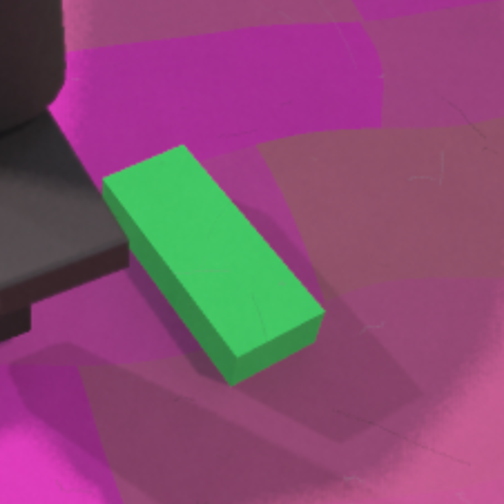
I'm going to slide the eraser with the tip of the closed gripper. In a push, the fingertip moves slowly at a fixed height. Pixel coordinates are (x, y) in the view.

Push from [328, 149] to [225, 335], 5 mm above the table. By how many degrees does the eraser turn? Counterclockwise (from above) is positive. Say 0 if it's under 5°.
-36
